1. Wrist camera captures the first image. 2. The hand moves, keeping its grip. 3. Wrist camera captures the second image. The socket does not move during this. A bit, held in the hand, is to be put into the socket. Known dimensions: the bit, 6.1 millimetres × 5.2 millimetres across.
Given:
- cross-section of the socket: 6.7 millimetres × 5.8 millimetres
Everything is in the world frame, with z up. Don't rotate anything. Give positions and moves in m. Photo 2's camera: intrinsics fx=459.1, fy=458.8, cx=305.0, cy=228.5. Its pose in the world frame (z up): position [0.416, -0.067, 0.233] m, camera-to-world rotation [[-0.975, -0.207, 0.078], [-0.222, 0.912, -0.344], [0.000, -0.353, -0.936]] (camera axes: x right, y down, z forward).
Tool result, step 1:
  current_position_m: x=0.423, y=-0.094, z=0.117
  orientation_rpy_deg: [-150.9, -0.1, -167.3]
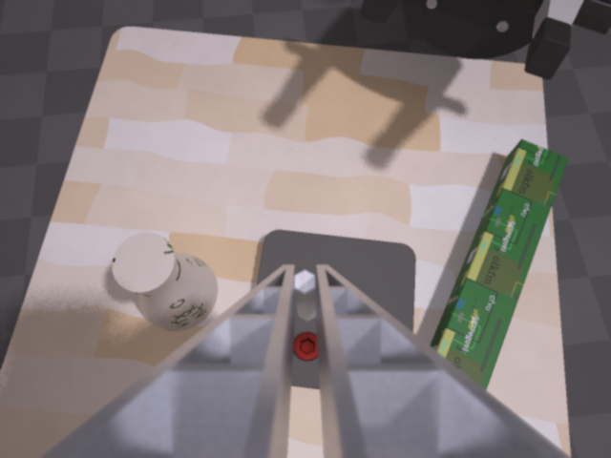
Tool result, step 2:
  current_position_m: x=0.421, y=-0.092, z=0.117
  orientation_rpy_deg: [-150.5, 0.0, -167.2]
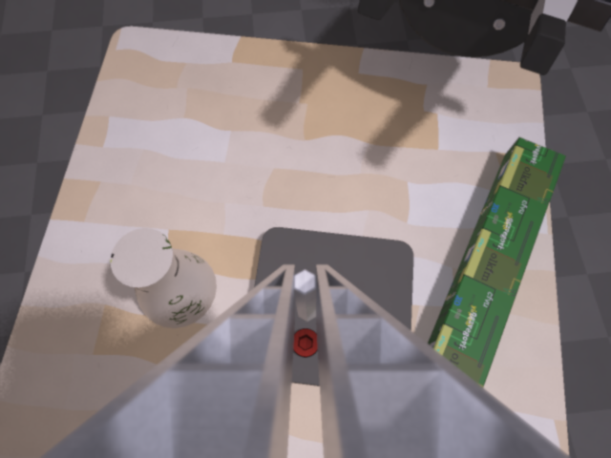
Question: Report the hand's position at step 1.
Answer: x=0.423, y=-0.094, z=0.117
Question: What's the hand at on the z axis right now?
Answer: 0.117
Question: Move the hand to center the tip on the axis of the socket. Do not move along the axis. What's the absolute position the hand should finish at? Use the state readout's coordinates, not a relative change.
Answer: x=0.422, y=-0.093, z=0.117
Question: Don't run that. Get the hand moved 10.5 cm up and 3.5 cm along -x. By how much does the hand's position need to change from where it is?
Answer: x=-0.035, y=0.000, z=0.105
